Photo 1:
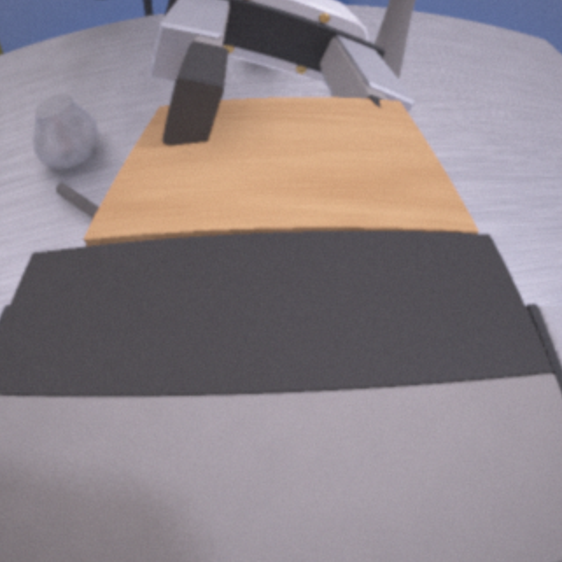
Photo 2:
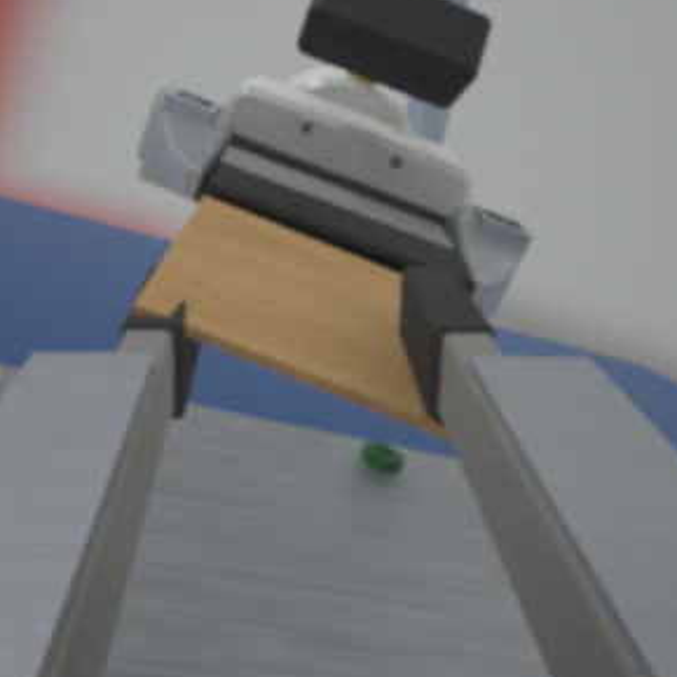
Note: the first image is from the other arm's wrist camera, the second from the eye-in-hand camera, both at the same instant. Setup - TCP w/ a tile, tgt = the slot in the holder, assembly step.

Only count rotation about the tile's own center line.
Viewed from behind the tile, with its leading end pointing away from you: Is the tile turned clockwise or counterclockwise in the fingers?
clockwise
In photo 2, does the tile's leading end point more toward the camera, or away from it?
away
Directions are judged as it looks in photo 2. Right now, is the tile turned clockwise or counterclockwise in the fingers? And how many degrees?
clockwise, 21 degrees
